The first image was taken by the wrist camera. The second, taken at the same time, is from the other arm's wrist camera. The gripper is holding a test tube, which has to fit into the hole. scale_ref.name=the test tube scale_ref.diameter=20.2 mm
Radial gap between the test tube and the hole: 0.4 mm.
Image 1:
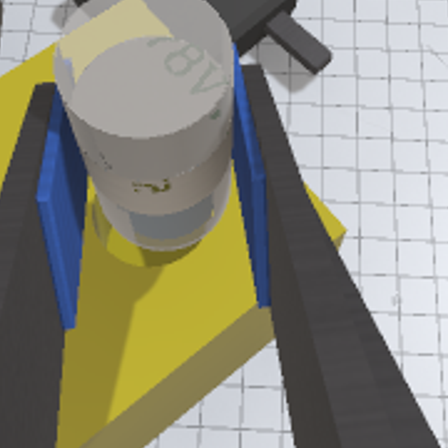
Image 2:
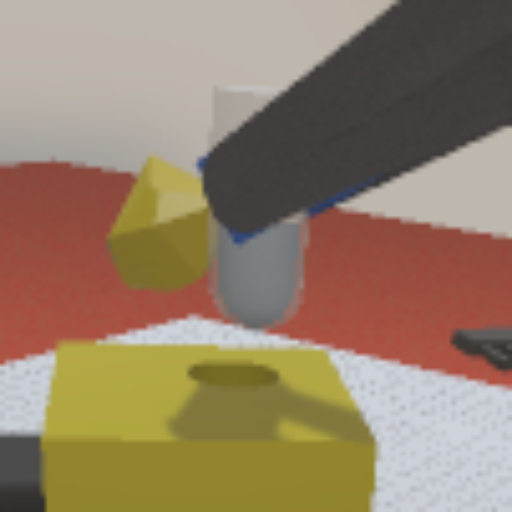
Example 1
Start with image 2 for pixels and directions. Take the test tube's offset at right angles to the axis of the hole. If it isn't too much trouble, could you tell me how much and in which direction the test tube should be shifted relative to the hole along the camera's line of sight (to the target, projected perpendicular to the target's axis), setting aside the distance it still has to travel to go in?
1.1 mm toward the camera

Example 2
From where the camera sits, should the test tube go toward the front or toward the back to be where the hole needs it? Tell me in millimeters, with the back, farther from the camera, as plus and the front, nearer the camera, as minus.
-1.1 mm

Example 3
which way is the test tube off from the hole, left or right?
right

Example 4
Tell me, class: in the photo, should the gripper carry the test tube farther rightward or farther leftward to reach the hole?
It should carry it farther leftward.

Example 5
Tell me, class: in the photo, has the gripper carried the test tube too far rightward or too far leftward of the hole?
It has carried it too far rightward.
